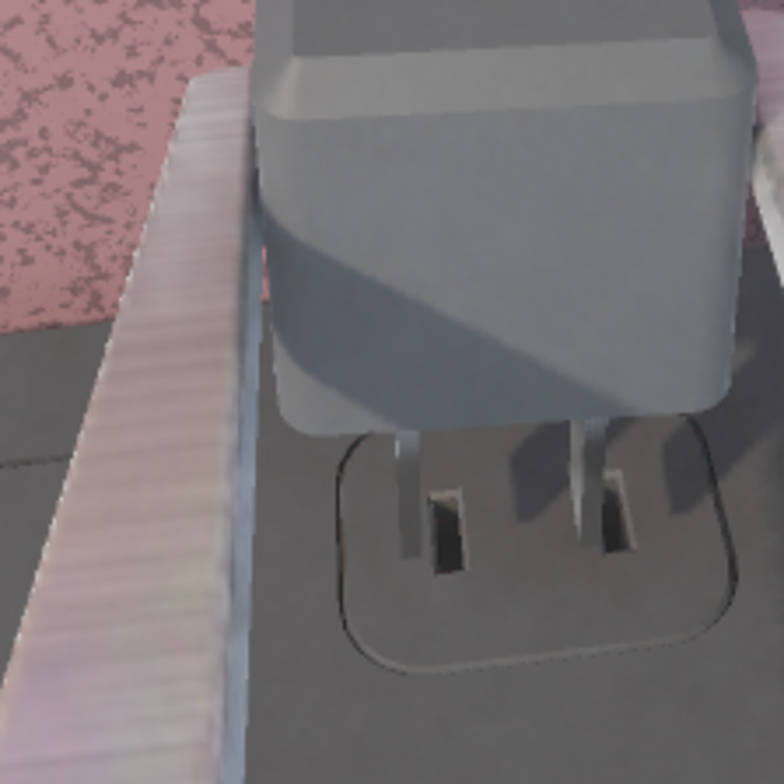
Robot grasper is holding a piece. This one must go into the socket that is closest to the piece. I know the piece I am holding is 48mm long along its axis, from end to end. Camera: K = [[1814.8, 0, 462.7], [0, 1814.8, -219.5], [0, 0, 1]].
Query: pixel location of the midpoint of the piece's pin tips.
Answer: (497, 518)
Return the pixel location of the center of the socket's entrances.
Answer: (529, 520)
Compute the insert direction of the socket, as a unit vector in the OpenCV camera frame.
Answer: [0.07, 0.87, 0.48]
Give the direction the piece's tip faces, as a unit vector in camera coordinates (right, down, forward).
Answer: [0.01, 0.87, 0.50]
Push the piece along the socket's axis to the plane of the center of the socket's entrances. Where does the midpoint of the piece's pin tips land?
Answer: (503, 585)
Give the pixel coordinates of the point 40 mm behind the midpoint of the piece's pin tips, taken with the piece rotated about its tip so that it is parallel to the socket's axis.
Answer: (456, 79)
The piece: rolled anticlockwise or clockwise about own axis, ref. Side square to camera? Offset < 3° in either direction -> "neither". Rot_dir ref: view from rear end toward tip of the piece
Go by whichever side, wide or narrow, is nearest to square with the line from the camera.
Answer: Anticlockwise
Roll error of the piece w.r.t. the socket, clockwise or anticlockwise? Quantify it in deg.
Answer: Clockwise, 1°
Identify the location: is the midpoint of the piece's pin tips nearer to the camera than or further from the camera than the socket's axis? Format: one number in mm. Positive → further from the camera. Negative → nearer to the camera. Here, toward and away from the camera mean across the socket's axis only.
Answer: -5.5
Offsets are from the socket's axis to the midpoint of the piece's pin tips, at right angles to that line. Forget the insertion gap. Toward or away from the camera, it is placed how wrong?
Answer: Too much toward the camera
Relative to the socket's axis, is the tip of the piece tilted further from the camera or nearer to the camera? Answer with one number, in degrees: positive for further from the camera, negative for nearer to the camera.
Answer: +1
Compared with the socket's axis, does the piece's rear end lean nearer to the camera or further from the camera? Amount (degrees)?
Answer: Nearer, 1°
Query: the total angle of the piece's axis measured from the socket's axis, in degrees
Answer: 4°
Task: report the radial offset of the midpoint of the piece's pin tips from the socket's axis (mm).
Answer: 6.0 mm
